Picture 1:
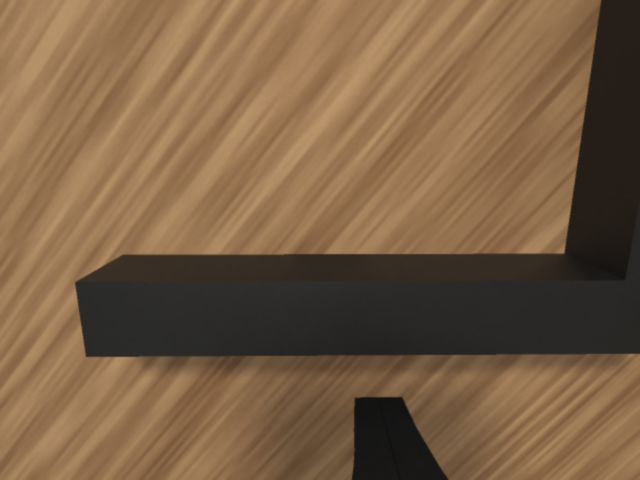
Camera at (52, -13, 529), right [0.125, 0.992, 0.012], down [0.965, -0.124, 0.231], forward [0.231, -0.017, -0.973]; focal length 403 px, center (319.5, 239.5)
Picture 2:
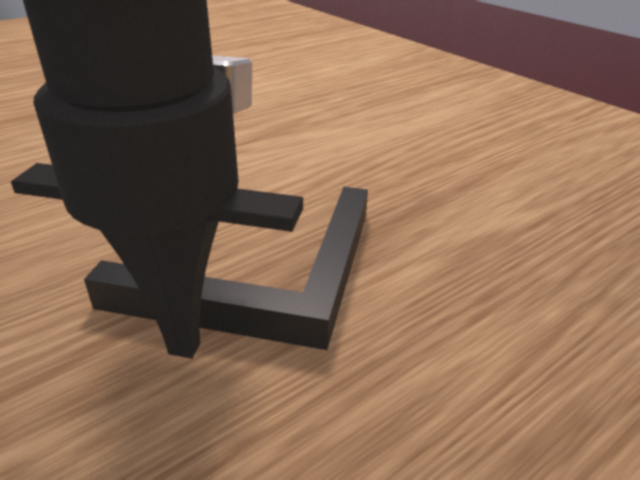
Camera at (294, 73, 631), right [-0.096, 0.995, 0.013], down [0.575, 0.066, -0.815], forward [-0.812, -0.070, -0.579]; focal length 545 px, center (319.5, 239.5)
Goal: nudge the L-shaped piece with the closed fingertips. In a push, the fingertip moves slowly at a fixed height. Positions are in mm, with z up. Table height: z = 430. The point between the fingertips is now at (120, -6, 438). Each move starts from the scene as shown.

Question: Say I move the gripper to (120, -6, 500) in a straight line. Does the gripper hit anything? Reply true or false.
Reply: false

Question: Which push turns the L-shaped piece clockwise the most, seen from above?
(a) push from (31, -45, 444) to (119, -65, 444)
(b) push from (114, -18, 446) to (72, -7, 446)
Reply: (b)

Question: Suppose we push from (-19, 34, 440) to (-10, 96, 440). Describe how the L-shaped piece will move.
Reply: It slides, and turns clockwise by about 25° (seen from above).

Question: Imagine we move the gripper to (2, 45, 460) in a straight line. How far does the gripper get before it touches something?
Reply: About 19 mm

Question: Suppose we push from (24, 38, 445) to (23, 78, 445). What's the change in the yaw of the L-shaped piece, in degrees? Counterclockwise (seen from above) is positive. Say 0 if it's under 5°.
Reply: -16

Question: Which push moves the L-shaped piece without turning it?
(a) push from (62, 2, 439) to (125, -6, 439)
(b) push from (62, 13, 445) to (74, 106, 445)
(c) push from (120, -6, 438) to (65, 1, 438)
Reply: (b)

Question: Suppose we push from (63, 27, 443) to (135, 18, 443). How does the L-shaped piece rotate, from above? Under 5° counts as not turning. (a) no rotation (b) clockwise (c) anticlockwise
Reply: a

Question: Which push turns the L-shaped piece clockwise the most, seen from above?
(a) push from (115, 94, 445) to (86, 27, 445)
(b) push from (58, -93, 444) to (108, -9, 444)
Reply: (a)

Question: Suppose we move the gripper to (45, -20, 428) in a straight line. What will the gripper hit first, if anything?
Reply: The L-shaped piece

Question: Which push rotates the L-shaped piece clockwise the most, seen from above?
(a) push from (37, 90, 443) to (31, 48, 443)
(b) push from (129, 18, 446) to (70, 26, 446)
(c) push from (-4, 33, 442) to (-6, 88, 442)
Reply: (c)

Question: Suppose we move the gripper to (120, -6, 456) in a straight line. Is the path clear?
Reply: Yes.
